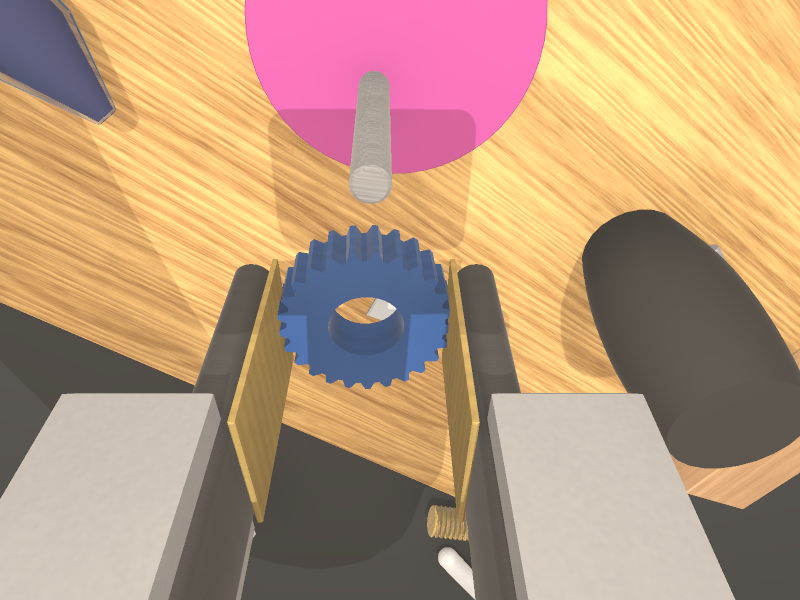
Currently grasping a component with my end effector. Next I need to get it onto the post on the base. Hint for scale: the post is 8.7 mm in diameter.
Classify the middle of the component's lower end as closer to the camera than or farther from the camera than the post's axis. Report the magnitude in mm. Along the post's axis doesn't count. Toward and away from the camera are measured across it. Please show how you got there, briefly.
Leading end at (365, 296), post at (370, 186)
Gap along the axis ≈ 30.4 mm
Pushed straight on, it lands at (369, 202)
Its miss has a component of 16.1 px farther from the camera
Scale that way ≈ 4.4 px/mm
Offset = 16.1 / 4.4 = 3.7 mm
So: Farther, 3.7 mm
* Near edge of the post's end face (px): (370, 170)
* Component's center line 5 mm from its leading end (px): (366, 315)
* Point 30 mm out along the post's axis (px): (367, 277)
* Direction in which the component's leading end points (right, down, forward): [-0.05, -0.60, 0.80]
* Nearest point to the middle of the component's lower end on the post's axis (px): (366, 278)
